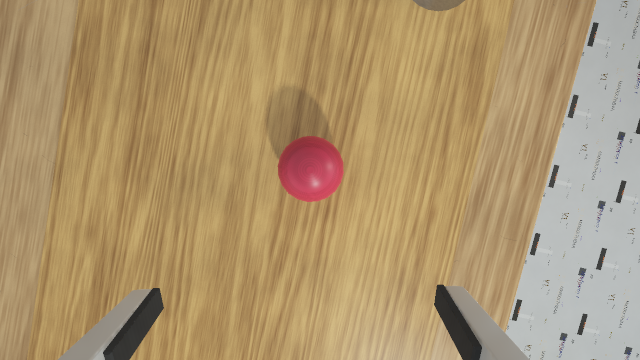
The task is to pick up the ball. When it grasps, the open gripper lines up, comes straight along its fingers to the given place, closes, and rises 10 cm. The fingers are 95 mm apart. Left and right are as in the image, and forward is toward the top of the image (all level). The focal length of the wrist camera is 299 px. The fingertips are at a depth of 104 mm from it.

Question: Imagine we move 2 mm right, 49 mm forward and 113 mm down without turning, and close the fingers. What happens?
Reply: It's held firmly, and lifts cleanly.

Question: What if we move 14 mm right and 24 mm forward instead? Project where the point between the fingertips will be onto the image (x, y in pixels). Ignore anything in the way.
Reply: (339, 228)

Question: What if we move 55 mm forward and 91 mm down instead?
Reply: (307, 148)

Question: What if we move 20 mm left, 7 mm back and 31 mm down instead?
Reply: (260, 279)

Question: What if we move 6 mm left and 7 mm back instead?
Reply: (282, 316)
